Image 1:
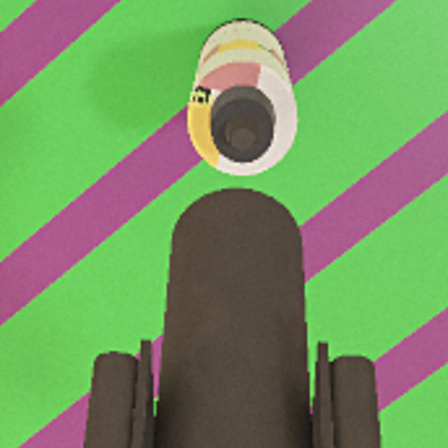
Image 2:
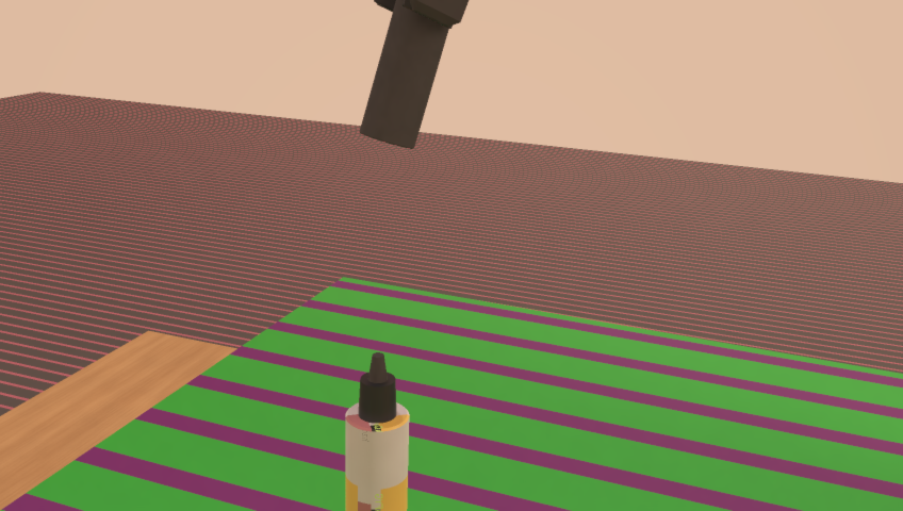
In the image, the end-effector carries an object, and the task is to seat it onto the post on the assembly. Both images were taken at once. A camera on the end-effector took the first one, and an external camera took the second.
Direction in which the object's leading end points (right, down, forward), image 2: [-0.29, 0.94, 0.17]
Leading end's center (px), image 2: (386, 140)

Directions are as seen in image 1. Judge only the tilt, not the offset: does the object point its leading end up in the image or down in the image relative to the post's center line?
Up

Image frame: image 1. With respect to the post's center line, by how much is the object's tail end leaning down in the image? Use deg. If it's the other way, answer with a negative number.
17
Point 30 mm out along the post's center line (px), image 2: (379, 256)
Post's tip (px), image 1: (242, 139)

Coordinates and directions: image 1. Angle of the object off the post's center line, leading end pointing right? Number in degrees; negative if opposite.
0
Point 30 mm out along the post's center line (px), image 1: (242, 177)
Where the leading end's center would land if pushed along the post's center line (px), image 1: (237, 148)
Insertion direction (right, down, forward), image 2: [-0.04, 0.95, 0.32]
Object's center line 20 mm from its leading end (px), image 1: (234, 347)
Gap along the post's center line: 62.7 mm
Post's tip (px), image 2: (378, 355)

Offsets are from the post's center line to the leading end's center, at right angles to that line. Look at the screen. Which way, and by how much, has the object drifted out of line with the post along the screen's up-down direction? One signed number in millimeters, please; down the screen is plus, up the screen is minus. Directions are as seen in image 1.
+1.4 mm
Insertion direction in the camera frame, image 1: [0.01, -0.43, 0.90]
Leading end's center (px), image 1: (236, 246)

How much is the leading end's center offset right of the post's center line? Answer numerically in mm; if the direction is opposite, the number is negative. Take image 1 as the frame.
-0.8
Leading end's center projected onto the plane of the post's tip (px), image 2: (383, 355)

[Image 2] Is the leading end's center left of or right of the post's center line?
Right

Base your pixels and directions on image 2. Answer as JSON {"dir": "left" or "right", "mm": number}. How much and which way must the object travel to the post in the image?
{"dir": "left", "mm": 1.6}
